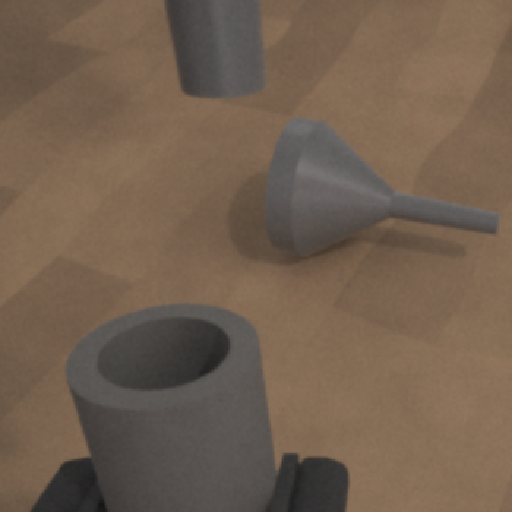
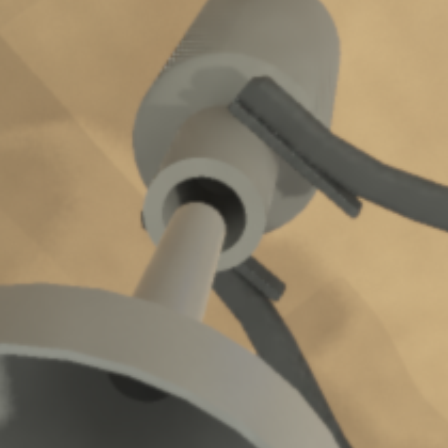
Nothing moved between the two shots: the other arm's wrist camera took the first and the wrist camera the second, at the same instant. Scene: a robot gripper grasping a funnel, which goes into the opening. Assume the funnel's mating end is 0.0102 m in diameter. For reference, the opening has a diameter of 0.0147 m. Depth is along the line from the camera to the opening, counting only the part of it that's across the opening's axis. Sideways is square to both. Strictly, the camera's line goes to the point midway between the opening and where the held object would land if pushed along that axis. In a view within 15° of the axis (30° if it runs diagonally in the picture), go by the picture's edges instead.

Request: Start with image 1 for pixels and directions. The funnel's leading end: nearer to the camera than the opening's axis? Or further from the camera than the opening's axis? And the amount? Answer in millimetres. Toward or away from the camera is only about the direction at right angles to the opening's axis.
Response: 0.5 mm further
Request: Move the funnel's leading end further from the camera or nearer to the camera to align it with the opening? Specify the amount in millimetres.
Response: 0.5 mm nearer
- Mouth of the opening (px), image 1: (164, 351)
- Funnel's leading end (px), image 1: (224, 86)
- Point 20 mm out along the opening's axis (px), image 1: (128, 184)
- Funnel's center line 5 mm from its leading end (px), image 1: (216, 31)
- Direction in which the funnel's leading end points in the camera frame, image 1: [0.00, 0.83, 0.56]
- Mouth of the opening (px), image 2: (204, 216)
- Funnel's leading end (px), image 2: (197, 228)
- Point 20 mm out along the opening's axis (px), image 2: (186, 265)
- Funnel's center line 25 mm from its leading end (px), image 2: (168, 305)
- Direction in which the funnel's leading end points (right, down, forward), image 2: [0.05, -0.48, 0.88]
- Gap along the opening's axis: 28.6 mm
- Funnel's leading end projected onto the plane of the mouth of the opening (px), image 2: (222, 162)
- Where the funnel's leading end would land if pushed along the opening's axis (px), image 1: (257, 334)
